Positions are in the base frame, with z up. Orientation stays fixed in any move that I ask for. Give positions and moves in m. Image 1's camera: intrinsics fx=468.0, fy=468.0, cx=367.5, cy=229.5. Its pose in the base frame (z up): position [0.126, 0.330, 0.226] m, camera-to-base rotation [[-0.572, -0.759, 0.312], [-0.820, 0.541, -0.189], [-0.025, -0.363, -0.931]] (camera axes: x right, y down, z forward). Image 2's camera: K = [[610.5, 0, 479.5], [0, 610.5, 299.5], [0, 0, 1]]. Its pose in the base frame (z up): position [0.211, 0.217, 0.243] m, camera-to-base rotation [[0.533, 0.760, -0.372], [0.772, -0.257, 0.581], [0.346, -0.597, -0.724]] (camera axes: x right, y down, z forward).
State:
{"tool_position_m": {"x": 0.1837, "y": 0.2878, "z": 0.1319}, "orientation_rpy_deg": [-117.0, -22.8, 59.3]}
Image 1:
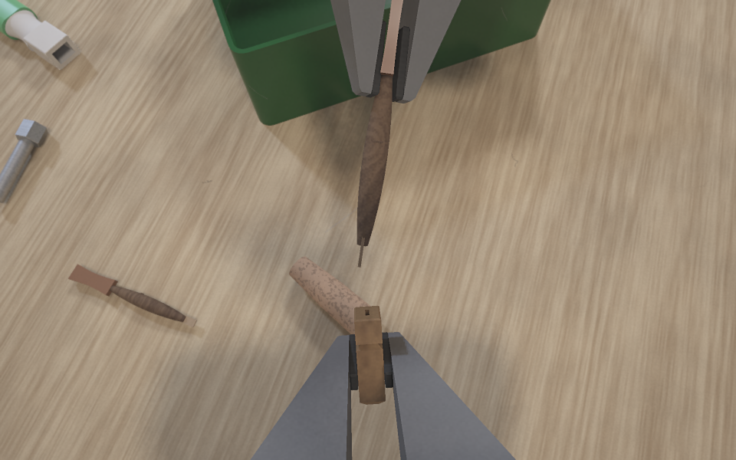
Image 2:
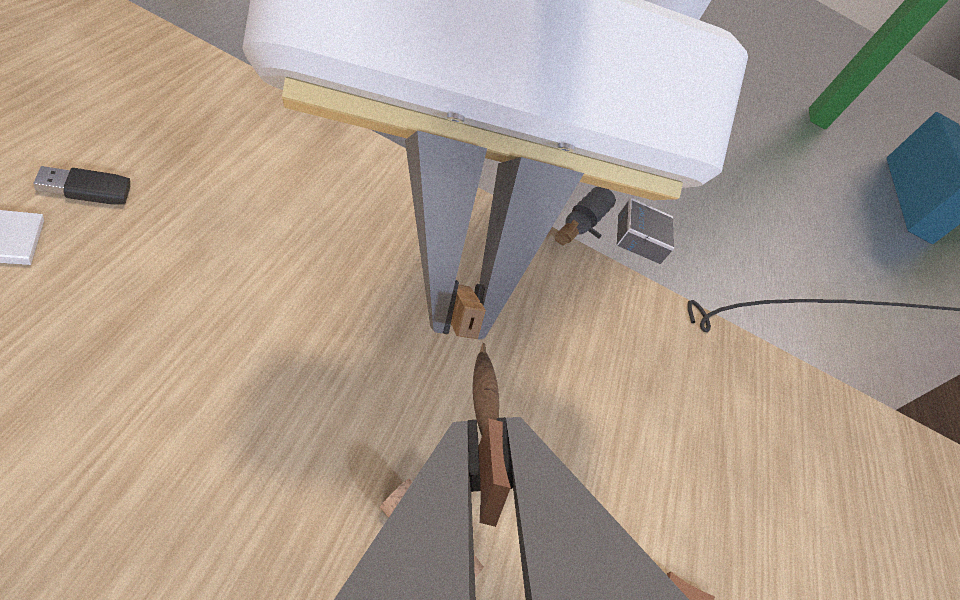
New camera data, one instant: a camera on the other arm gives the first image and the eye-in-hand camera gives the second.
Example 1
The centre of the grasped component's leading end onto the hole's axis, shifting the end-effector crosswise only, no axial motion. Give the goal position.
{"x": 0.1818, "y": 0.2875, "z": 0.1341}
